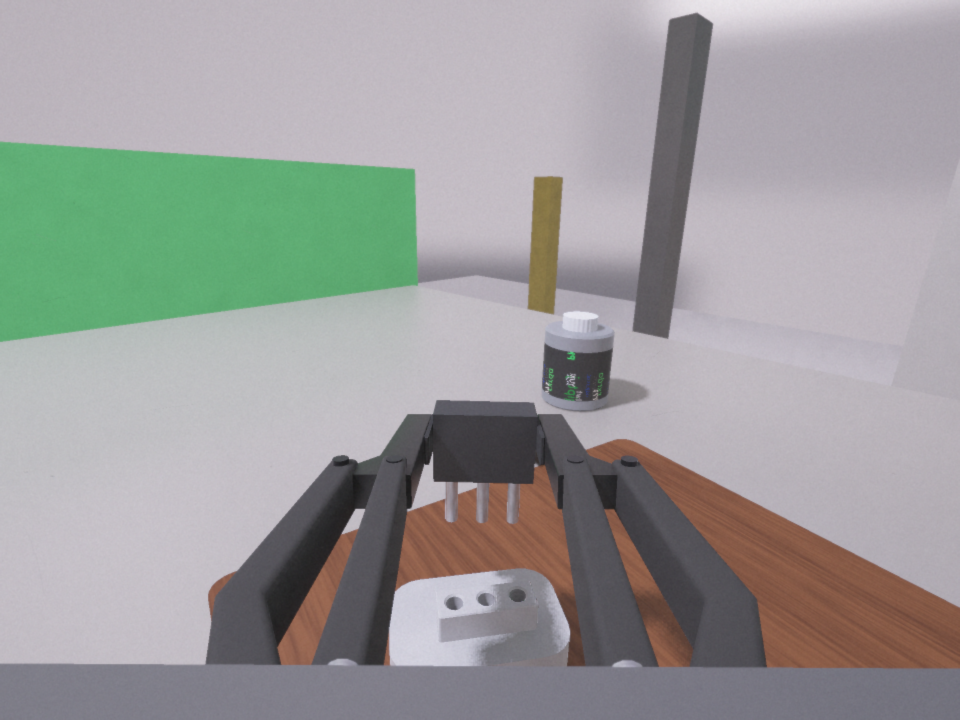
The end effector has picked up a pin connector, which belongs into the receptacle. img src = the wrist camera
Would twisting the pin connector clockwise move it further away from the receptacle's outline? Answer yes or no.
Yes

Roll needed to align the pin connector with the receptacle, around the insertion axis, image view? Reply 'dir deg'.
ccw 11

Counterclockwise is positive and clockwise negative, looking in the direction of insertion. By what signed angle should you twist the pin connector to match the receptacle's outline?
+11°

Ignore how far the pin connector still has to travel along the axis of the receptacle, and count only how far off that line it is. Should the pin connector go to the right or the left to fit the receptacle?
It should go to the right.

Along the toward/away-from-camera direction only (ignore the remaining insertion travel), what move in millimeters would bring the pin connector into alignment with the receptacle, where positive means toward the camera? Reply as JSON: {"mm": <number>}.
{"mm": 17.9}
